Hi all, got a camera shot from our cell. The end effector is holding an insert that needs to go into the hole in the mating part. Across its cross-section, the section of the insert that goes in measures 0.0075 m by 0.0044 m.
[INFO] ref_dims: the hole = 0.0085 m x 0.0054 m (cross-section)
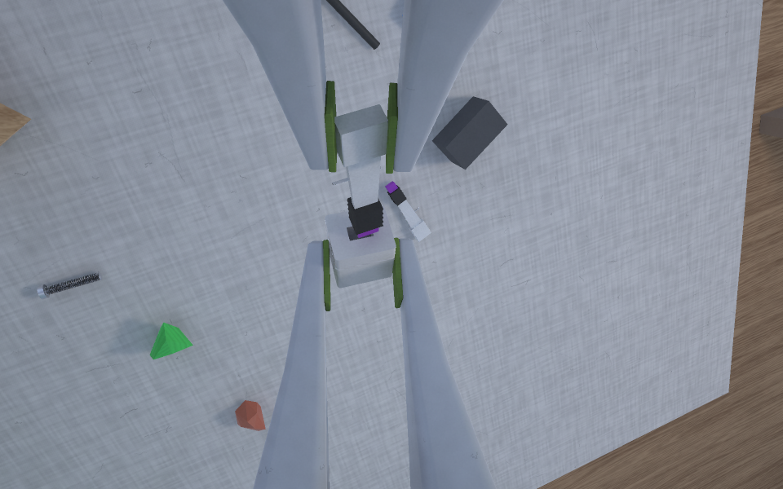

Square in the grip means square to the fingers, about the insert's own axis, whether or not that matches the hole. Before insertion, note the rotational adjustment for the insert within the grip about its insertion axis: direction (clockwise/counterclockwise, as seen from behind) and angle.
Clockwise, 21°
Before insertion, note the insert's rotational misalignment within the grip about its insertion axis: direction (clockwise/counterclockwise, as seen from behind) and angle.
Counterclockwise, 21°
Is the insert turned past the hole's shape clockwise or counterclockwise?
counterclockwise
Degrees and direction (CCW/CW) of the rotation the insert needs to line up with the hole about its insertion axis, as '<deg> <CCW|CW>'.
7 CW
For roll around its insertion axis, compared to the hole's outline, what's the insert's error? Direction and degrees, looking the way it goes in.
Counterclockwise 7°
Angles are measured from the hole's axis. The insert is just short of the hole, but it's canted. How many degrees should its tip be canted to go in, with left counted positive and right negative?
+2°
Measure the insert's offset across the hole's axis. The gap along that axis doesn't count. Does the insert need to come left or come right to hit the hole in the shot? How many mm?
Left, 2 mm
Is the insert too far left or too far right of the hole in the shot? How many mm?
Right, 2 mm
